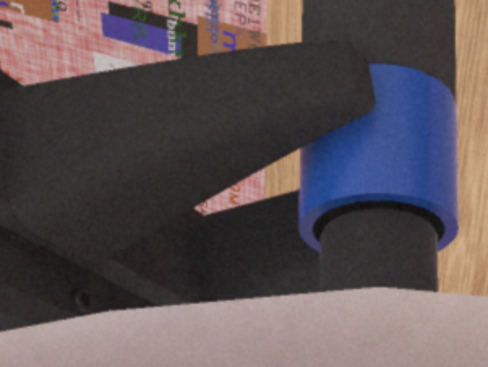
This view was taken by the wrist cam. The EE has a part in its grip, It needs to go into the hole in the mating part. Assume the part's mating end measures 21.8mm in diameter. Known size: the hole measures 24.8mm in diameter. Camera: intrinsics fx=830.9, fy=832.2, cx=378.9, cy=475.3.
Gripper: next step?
It's lined up and straight, so slide it straight in.
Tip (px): [378, 234]
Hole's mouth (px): [378, 231]
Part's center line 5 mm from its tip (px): [379, 260]
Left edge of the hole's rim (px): [312, 231]
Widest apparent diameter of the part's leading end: 111 px
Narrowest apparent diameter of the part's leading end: 48 px
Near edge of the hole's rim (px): [378, 200]
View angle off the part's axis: 65.3°
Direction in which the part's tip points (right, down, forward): [0.00, -0.99, 0.15]
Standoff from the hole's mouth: 1 mm
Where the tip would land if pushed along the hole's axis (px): [378, 229]
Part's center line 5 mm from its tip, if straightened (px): [379, 260]
